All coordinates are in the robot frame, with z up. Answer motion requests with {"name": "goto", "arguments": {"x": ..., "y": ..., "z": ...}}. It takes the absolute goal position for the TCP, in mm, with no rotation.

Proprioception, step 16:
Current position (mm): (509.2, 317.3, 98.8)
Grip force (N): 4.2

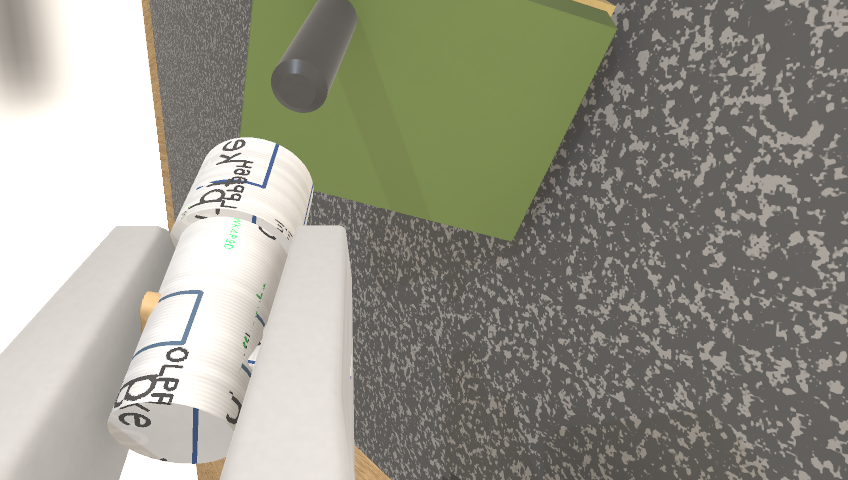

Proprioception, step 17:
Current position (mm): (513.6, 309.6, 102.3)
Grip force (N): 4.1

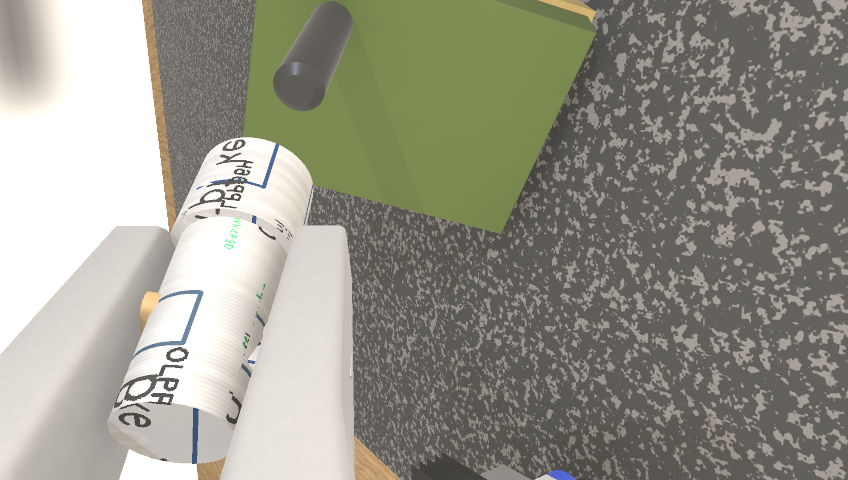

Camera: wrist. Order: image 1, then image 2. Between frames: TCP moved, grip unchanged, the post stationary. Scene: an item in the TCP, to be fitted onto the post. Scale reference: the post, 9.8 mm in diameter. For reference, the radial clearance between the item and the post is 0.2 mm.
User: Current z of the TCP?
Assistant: 102.3 mm

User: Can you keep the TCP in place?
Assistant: {"name": "goto", "arguments": {"x": 513.6, "y": 309.6, "z": 102.3}}
